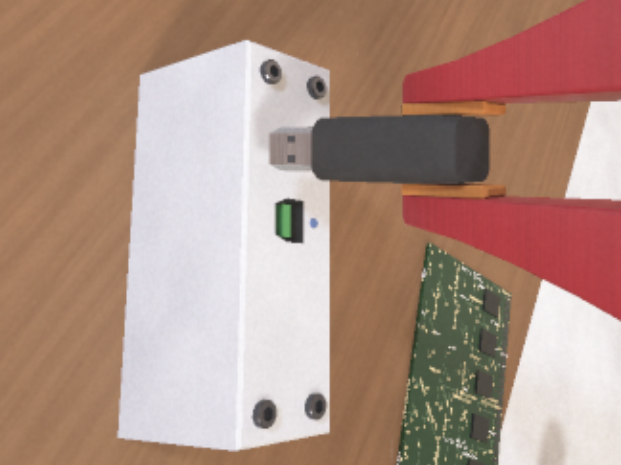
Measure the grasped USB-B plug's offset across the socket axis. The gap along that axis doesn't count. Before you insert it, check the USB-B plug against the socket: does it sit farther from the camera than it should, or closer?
Closer
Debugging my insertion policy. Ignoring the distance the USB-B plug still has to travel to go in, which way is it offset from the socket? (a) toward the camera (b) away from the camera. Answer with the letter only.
a
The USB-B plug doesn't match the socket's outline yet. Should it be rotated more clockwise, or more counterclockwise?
It should be rotated more clockwise.
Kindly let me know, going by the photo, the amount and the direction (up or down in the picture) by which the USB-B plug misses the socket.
Up, 13.6 mm
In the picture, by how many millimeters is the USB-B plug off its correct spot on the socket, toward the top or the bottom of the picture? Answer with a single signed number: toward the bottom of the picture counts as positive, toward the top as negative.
-13.6 mm
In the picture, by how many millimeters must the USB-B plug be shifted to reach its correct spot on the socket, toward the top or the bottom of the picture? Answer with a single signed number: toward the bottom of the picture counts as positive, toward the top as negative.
+13.6 mm
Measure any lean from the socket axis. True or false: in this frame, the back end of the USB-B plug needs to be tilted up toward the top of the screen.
True
